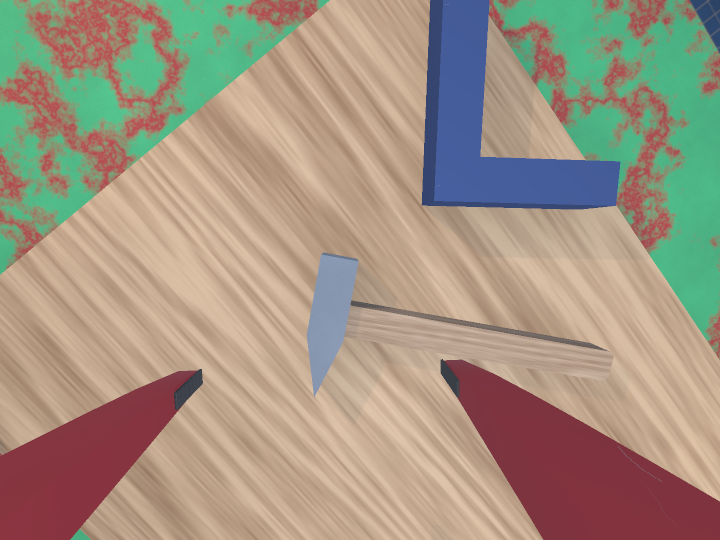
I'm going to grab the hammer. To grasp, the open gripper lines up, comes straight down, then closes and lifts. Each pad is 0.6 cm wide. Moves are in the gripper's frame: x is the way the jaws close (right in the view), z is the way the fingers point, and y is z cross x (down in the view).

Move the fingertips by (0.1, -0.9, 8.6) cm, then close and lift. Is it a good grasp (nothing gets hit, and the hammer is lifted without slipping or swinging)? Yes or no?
Yes

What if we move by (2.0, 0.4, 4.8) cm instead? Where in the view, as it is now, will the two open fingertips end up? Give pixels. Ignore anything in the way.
(281, 343) and (452, 336)

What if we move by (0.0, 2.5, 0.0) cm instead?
(207, 438) and (440, 426)
